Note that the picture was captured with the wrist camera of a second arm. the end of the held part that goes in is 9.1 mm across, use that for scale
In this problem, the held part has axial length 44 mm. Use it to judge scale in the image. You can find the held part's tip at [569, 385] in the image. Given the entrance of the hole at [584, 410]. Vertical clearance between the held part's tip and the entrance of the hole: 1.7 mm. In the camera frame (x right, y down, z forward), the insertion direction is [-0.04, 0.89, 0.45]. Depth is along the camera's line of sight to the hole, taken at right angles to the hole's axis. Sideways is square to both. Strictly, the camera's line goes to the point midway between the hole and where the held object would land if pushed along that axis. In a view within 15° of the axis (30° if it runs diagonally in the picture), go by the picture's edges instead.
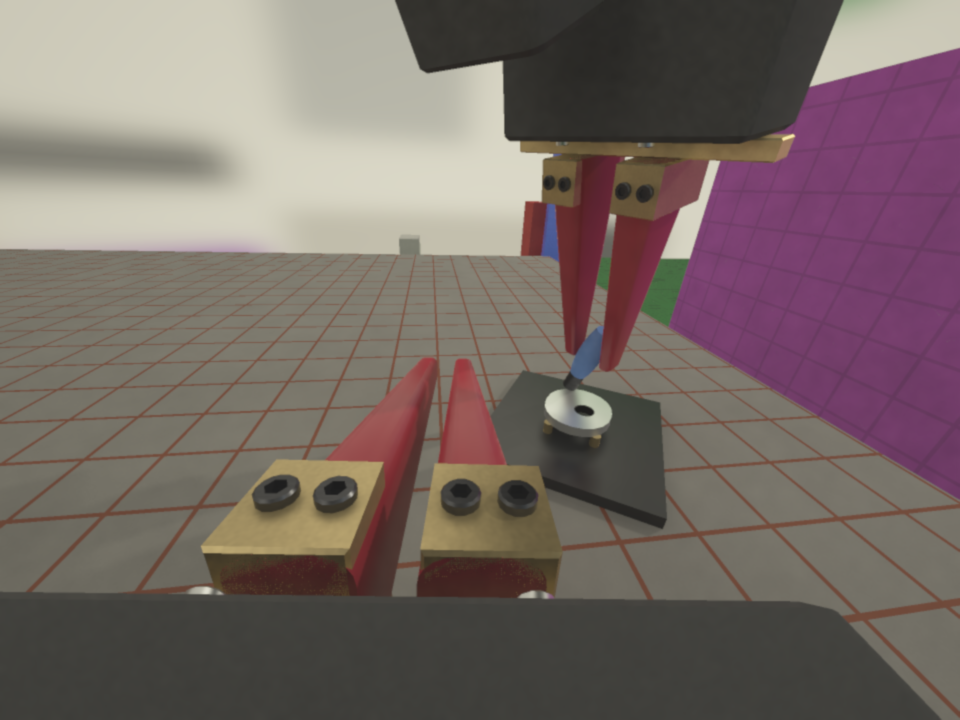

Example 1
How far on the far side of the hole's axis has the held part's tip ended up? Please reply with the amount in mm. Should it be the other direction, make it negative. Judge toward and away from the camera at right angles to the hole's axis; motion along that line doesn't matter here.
21
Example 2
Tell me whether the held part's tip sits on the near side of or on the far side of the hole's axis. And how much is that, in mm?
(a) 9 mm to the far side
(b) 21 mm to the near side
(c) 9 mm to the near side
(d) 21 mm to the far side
d
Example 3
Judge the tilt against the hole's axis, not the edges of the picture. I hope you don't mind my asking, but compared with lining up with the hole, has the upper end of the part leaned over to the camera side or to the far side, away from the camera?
Camera side
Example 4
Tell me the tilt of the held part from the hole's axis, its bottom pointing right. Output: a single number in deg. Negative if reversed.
-18
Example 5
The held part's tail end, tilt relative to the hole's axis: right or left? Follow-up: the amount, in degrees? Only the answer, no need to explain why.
18 degrees right
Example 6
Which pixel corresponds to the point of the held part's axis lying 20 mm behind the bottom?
[584, 363]
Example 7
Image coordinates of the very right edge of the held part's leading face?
[576, 388]
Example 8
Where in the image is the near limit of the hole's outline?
[583, 415]
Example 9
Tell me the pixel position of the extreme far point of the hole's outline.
[585, 405]
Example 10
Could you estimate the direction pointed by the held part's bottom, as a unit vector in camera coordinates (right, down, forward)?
[-0.25, 0.70, 0.67]
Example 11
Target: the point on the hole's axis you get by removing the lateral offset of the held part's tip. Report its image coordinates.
[584, 407]
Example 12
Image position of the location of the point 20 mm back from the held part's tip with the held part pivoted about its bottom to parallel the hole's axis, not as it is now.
[574, 356]
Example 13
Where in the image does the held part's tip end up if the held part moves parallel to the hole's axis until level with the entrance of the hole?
[569, 387]
